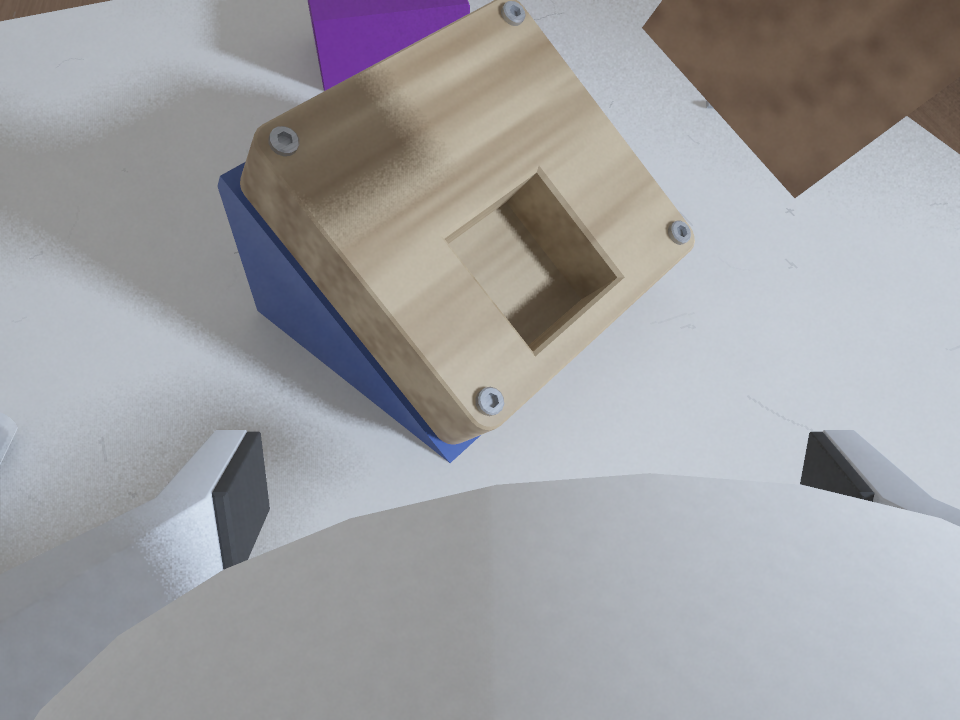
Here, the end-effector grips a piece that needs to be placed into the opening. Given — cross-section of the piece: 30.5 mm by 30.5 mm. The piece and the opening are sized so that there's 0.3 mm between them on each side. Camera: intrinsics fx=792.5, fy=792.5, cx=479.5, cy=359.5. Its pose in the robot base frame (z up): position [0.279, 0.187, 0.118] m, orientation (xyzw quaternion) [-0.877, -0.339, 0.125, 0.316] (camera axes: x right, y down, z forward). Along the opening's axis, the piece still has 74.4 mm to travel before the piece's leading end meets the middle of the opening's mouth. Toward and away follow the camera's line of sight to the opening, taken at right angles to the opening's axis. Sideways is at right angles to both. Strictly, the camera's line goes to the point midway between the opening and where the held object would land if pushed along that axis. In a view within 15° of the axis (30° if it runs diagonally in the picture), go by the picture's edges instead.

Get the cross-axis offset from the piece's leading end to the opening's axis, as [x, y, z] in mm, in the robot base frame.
[0.6, 0.9, -0.4]
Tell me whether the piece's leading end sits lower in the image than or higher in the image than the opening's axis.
Higher
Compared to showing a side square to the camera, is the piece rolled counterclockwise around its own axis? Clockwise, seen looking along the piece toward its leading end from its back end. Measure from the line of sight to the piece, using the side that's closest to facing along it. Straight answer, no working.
No
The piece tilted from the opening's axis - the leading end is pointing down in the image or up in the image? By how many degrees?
Down, 6°
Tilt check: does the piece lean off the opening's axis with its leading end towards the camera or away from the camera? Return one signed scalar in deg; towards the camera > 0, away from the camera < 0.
0
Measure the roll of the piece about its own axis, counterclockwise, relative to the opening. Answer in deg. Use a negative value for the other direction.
0
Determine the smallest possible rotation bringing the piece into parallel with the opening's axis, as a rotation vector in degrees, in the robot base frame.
[0, 6, 0]
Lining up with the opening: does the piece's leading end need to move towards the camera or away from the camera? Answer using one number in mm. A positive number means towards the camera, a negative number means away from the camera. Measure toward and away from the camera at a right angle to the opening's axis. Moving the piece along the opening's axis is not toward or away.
-0.9
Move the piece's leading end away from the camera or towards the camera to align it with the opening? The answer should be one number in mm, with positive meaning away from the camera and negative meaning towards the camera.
+0.9
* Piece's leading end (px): (775, 67)
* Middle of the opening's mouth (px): (536, 257)
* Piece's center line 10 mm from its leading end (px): (826, 17)
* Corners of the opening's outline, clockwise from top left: (445, 236), (538, 170), (619, 276), (535, 350)
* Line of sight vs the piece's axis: 56°
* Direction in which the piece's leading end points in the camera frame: [-0.34, 0.33, 0.88]
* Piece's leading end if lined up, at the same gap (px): (781, 68)
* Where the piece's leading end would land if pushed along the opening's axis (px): (532, 256)
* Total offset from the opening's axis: 1.1 mm
